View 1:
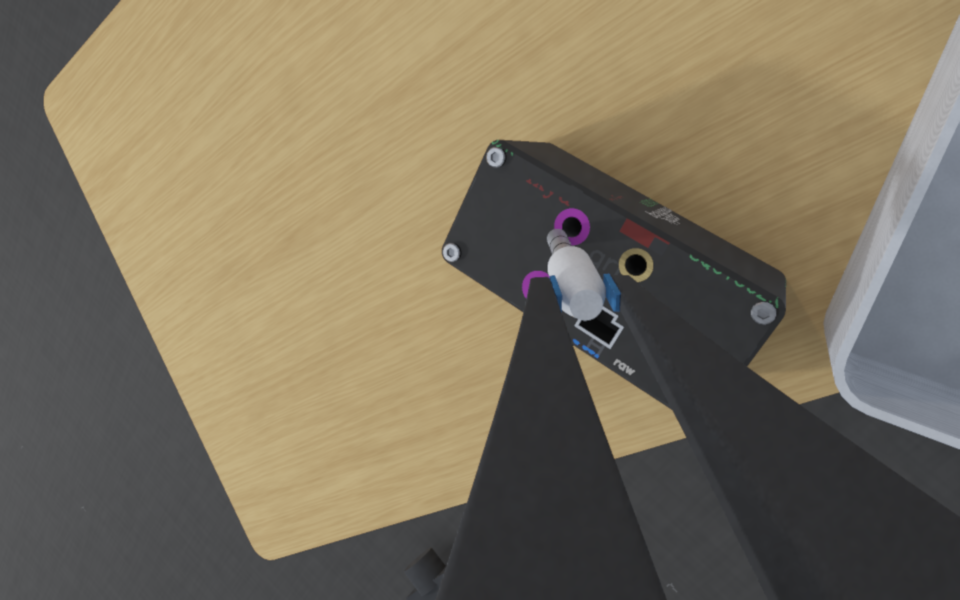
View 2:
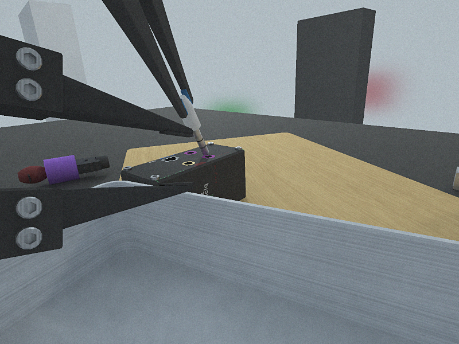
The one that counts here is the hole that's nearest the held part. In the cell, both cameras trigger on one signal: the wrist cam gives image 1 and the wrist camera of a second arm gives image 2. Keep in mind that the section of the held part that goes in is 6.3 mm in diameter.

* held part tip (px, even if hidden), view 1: (556, 237)
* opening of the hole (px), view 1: (571, 227)
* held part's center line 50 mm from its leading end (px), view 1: (580, 292)
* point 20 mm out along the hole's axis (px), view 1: (551, 233)
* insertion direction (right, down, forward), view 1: [0.43, -0.20, 0.88]
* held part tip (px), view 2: (206, 153)
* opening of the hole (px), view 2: (208, 156)
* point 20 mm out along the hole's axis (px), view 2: (206, 134)
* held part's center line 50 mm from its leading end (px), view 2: (184, 106)
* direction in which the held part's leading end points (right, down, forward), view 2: [0.29, 0.69, 0.66]
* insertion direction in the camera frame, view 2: [0.05, 0.94, 0.34]
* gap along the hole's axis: 1.2 mm
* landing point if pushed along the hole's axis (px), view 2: (206, 155)
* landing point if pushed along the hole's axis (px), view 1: (557, 237)
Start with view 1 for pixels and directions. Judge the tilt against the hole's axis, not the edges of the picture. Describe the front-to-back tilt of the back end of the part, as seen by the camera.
Leaning toward the camera
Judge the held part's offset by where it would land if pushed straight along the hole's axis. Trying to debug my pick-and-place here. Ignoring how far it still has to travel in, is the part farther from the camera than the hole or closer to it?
Farther
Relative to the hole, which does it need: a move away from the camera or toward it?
toward
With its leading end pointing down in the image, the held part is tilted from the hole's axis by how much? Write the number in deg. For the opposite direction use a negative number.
-17.4
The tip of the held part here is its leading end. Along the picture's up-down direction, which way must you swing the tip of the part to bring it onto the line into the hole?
Downward
